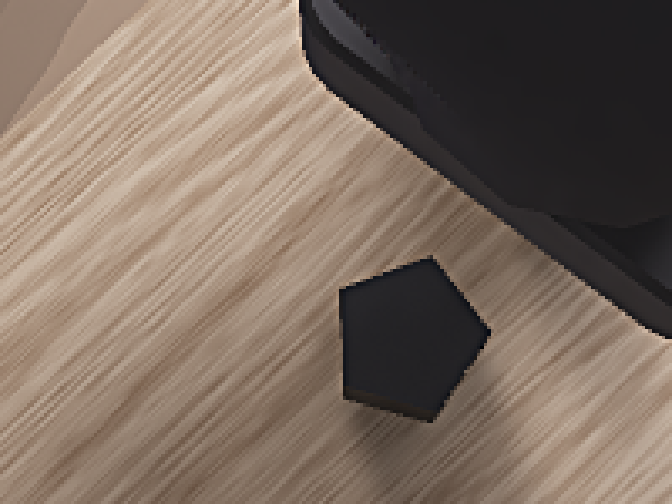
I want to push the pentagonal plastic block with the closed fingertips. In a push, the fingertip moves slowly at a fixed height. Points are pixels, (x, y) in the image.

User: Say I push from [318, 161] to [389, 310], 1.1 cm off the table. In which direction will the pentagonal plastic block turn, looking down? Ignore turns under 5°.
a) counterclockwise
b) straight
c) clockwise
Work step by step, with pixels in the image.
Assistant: In the image, it goes mostly down.
The center of mass is at [406, 342].
The push's line passes through the center of mass.
Pushing down, through the center of mass, slides it with almost no turn.
Answer: b
